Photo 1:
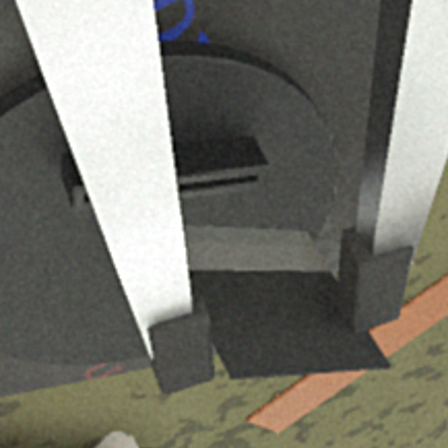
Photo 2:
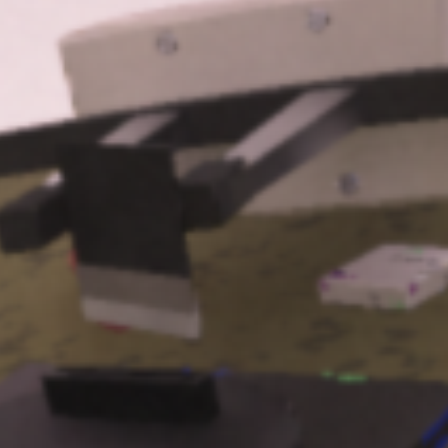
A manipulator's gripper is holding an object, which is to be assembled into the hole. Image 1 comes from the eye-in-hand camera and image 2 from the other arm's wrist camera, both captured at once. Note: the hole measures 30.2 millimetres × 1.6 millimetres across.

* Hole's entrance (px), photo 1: [175, 189]
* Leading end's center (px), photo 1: [234, 229]
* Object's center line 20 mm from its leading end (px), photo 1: [284, 316]
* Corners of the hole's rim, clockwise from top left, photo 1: [85, 196], [259, 175], [257, 183], [85, 203]
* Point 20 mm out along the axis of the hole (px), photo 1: [215, 278]
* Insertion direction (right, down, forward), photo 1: [-0.37, -0.78, 0.51]
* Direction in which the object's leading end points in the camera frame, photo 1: [-0.41, -0.74, 0.53]
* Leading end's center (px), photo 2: [141, 327]
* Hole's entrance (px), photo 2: [122, 372]
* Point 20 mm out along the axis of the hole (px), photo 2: [96, 263]
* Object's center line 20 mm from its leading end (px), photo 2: [121, 212]
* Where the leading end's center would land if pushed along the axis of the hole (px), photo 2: [152, 377]
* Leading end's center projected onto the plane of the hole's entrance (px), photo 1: [215, 191]

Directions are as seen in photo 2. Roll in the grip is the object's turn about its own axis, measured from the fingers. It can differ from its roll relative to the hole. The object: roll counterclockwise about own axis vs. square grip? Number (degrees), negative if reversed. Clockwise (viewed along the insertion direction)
-27

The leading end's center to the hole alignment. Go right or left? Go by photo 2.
Left

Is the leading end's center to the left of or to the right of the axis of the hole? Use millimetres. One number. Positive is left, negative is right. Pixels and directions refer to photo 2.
-4.7

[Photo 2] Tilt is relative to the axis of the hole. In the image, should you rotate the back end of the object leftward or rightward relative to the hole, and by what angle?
Leftward, 3°

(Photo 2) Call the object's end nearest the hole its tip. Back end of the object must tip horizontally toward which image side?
Left

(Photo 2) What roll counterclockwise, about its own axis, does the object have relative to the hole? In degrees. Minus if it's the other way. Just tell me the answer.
-15

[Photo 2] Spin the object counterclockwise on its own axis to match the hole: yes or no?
Yes

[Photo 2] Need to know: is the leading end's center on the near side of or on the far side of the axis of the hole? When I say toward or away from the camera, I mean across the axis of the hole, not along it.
Near side

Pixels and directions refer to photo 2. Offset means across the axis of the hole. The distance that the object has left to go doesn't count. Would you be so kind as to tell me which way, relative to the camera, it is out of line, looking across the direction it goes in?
Toward the camera

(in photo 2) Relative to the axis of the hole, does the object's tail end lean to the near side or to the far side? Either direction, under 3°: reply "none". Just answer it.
none
